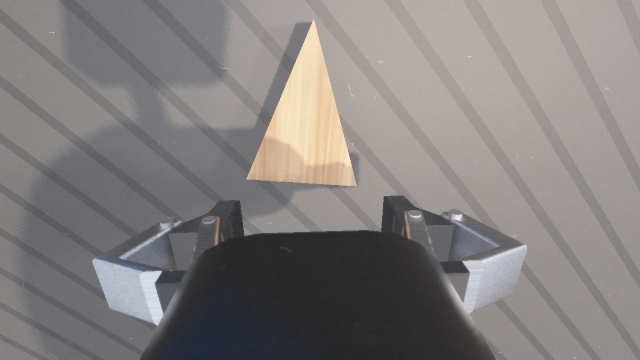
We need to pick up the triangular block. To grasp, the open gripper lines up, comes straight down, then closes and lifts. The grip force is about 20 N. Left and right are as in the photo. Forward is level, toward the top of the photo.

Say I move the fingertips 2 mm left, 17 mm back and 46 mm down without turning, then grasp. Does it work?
No
